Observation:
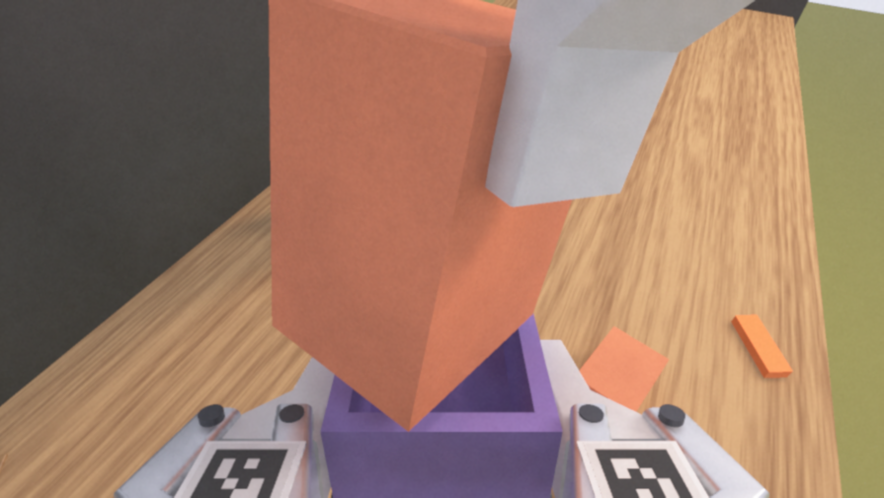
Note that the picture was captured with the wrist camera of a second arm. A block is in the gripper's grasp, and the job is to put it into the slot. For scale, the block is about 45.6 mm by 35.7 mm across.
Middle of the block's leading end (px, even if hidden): [412, 322]
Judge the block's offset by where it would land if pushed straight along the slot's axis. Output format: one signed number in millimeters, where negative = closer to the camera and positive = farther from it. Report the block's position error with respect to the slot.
-5
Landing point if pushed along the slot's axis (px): [413, 348]
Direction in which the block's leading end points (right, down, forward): [-0.17, 0.84, 0.52]
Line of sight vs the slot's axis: 48.7°
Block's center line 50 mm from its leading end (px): [454, 92]
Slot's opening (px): [441, 333]
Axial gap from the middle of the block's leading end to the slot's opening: 8 mm
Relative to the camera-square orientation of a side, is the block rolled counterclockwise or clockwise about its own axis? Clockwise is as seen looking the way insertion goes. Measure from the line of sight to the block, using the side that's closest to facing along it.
Clockwise
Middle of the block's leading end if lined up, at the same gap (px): [441, 307]
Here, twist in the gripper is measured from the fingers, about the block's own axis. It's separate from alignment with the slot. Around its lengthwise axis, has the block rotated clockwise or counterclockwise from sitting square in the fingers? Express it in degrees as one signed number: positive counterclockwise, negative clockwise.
26.0
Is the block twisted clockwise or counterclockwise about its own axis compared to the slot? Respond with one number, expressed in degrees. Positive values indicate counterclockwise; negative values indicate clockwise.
-36.9
